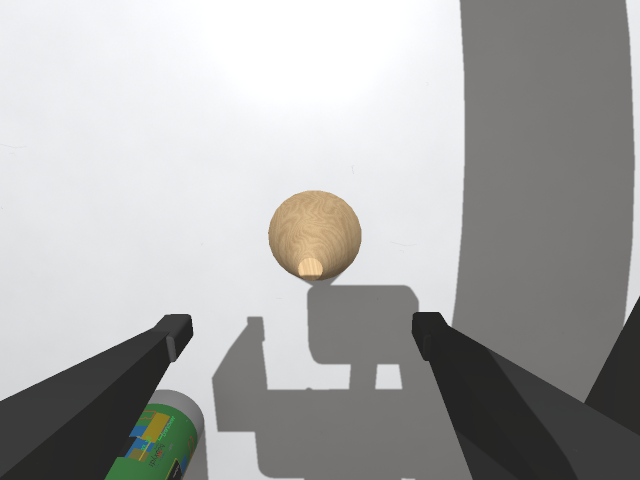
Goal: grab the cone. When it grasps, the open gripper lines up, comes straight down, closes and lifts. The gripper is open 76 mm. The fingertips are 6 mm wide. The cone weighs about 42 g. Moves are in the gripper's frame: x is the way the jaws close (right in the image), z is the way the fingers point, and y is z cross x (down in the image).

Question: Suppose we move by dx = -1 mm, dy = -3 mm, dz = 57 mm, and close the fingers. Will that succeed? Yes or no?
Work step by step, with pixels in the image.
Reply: Open fingertips: (230, 264) and (383, 263)
Their height above the table: 54 mm
Way in: clear.
The fingers overlap it by 8 mm from their tips.
Width at the pads: 16 mm
Once gripped, the pads press on it about 20° from head-on.
Weight: about 42 g
Center of mass: (313, 245), 0 mm horizontally from the middle of where it's gripped
The pads can hold that.
Answer: Yes

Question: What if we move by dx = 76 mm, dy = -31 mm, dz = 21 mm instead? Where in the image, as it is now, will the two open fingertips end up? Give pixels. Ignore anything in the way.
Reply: (403, 223) and (607, 220)

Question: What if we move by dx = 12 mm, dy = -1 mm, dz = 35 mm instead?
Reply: (247, 285) and (421, 283)

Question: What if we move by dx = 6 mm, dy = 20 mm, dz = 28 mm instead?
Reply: (234, 335) and (410, 334)

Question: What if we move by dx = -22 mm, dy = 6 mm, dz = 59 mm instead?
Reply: (193, 281) and (342, 279)

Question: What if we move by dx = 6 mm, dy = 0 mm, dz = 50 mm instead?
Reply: (241, 275) and (400, 273)

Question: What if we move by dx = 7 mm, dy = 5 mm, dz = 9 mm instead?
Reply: (221, 326) and (425, 325)

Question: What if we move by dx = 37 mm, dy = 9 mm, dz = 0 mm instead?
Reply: (298, 347) and (516, 346)

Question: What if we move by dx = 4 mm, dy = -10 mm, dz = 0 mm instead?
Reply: (201, 299) and (425, 297)
